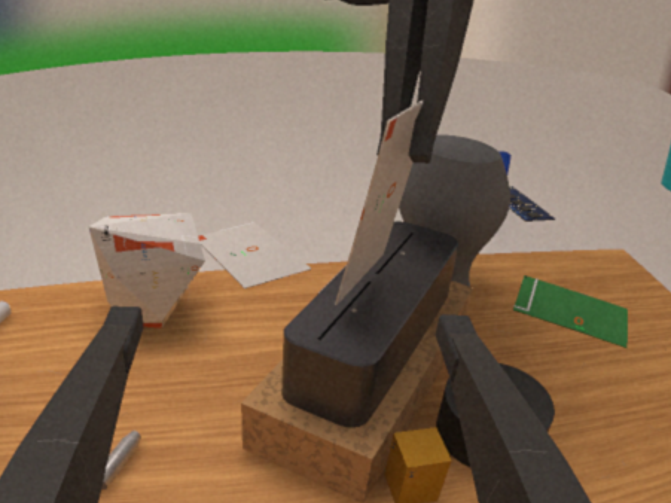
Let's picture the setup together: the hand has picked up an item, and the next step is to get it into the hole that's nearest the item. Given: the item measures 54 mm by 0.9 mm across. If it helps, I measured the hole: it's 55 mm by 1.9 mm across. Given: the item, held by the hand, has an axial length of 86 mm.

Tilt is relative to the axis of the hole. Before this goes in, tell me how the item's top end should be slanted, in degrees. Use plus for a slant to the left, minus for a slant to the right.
+10°
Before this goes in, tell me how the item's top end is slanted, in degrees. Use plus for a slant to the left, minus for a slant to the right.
-10°
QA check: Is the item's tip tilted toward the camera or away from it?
The tip is tilted 3° away from the camera.
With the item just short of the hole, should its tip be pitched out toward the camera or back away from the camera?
Out toward the camera
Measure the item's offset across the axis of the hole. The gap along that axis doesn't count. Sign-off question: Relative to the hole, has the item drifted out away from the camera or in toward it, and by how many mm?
Out away from the camera, 15 mm
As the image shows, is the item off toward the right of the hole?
Yes
